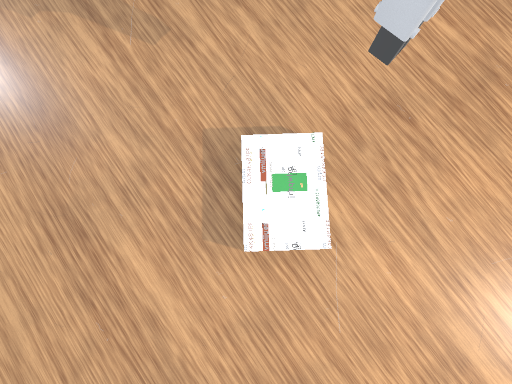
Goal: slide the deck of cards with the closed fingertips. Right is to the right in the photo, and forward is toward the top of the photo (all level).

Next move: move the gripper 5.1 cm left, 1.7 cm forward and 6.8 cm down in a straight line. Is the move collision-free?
Yes.
